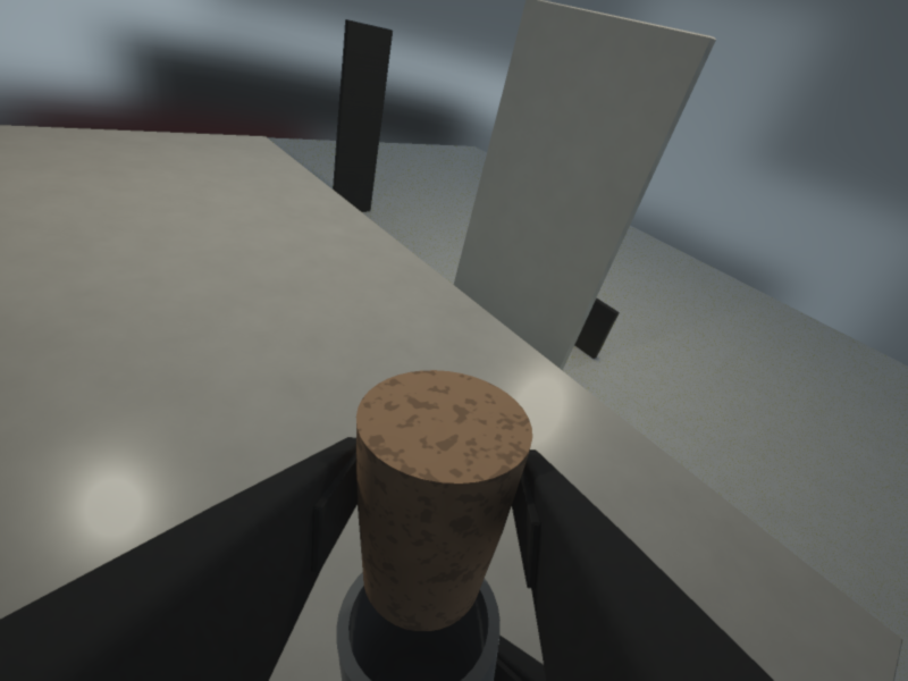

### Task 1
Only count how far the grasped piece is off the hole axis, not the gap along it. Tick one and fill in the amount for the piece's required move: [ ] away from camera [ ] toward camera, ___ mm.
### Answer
Toward camera, 5.5 mm
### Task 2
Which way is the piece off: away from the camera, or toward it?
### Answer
away
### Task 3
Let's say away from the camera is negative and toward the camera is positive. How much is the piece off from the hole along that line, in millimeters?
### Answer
-5.5 mm
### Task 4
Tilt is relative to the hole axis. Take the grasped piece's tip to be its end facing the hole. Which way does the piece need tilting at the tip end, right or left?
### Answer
Right
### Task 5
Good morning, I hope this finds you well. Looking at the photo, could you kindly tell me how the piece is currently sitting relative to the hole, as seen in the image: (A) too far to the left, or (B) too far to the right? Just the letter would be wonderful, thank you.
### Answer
B
